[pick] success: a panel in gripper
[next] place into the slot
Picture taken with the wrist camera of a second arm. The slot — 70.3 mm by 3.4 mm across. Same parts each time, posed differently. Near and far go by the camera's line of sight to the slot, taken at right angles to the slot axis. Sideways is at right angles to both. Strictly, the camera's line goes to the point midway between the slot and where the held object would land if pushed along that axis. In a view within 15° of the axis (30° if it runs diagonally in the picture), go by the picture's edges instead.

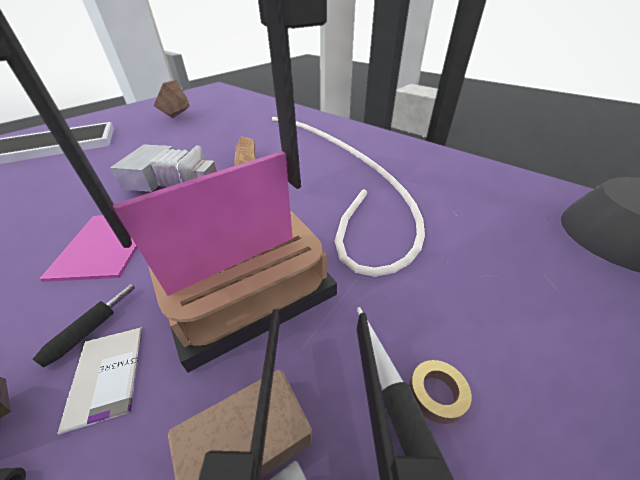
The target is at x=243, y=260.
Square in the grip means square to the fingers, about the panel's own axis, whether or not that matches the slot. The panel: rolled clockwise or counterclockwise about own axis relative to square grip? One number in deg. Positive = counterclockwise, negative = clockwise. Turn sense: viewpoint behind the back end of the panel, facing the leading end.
+2.4
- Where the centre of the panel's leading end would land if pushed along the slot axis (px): x=234, y=263
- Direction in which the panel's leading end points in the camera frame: [0.01, 0.71, 0.71]

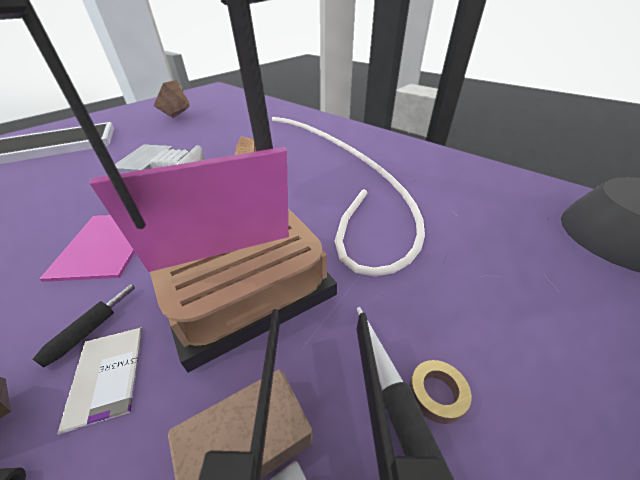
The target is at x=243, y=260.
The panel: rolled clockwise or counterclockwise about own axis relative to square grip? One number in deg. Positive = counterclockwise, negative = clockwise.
-15.6
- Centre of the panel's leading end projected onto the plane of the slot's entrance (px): x=226, y=263
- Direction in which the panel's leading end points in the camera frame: [-0.05, 0.64, 0.76]

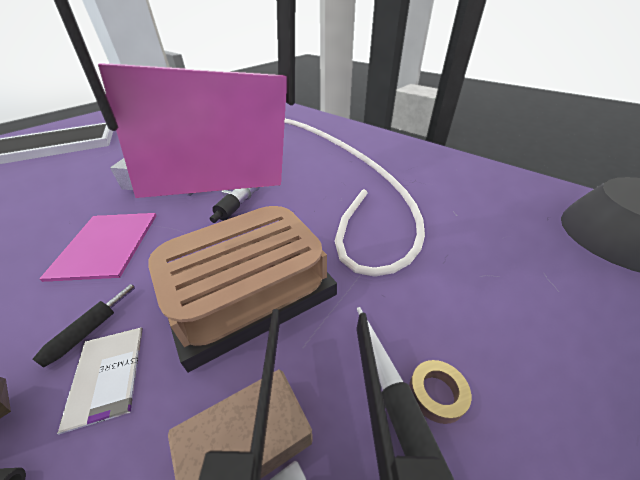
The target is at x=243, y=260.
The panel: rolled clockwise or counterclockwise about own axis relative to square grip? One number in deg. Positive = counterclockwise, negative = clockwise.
-7.3
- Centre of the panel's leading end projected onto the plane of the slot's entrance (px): x=229, y=238
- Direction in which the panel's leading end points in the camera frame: [-0.12, 0.79, 0.61]

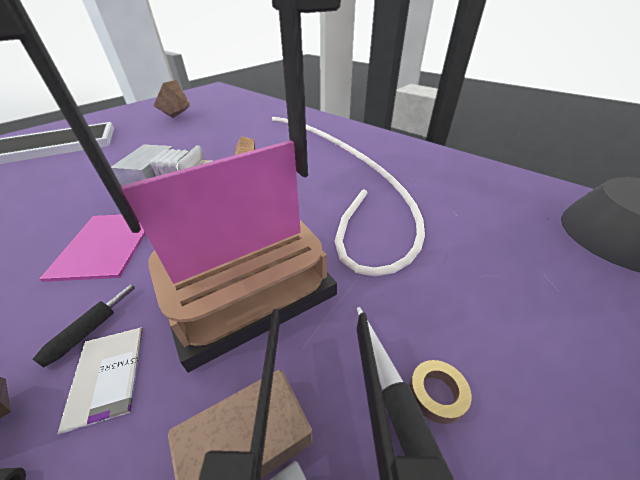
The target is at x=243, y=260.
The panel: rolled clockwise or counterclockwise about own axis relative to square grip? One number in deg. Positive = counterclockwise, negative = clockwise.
0.0
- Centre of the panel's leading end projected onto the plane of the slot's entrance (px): x=243, y=260
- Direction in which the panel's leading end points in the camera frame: [0.03, 0.74, 0.68]

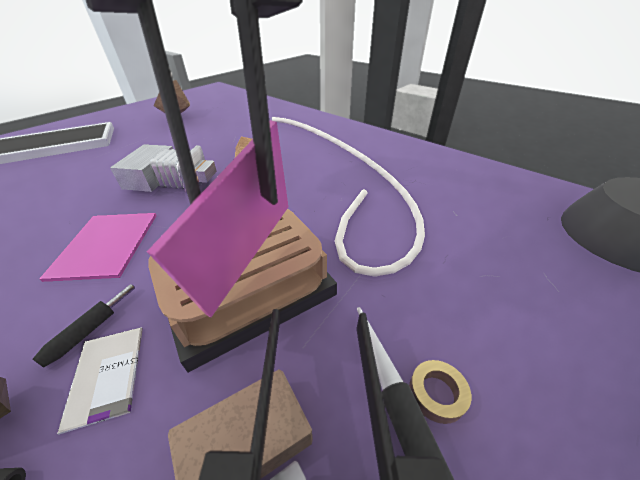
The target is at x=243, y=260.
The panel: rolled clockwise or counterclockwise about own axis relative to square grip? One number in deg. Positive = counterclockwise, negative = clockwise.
+34.3
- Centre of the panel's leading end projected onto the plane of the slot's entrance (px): x=255, y=268
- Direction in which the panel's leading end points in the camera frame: [0.02, 0.55, 0.84]
